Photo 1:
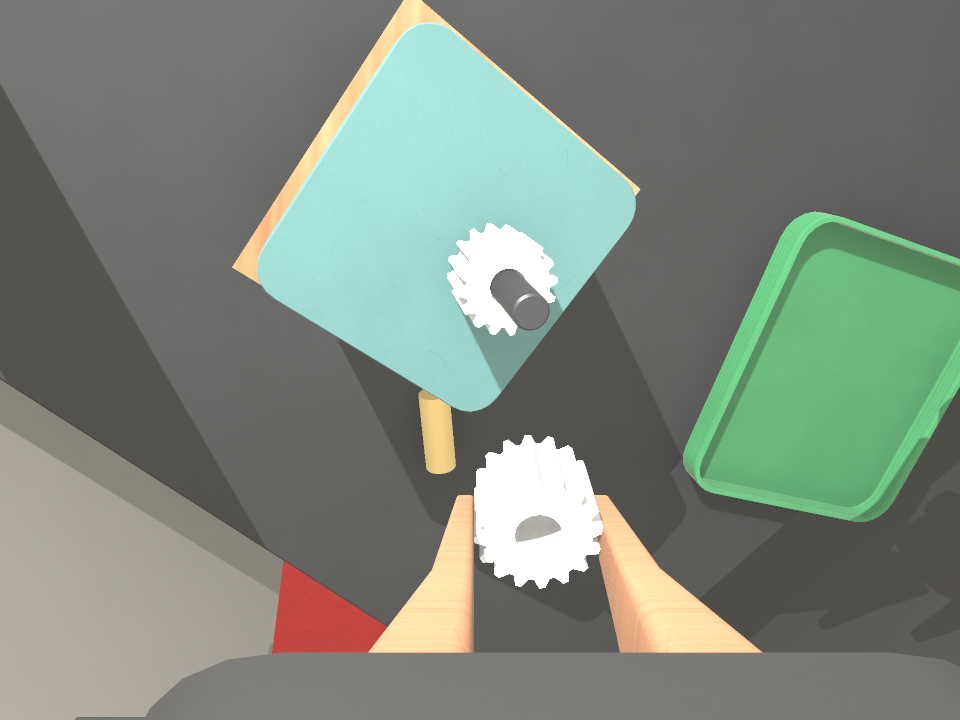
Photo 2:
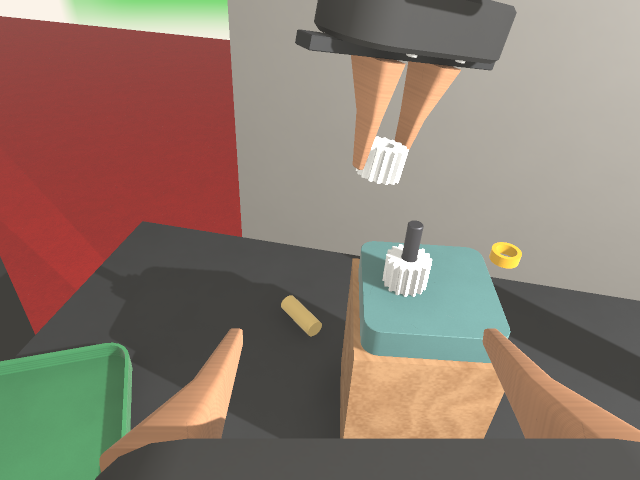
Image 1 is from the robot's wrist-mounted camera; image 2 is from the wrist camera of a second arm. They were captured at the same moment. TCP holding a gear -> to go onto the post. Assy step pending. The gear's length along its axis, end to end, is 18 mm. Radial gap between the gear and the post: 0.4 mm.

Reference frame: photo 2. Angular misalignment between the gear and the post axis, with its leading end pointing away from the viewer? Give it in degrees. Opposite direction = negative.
-7

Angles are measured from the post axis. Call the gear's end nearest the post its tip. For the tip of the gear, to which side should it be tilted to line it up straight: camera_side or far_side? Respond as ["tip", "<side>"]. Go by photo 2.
["tip", "far_side"]

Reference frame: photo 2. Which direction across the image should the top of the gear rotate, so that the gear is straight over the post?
Left

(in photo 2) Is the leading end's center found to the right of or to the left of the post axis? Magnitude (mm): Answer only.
Left, 24.3 mm

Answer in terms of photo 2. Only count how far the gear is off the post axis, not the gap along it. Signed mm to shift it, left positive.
-24.3 mm

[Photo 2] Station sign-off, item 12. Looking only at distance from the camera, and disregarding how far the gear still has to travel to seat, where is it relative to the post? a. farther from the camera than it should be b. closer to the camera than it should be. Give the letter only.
a
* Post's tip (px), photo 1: [531, 312]
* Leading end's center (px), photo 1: [531, 486]
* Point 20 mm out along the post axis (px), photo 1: [559, 344]
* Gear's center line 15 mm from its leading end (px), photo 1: [537, 526]
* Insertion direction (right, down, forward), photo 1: [-0.18, -0.36, 0.91]
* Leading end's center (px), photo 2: [377, 175]
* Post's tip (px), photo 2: [415, 224]
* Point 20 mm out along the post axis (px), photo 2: [422, 190]
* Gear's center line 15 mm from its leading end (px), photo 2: [384, 149]
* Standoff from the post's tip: 11.4 mm
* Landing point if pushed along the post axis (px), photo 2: [375, 193]
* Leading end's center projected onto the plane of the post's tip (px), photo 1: [518, 460]
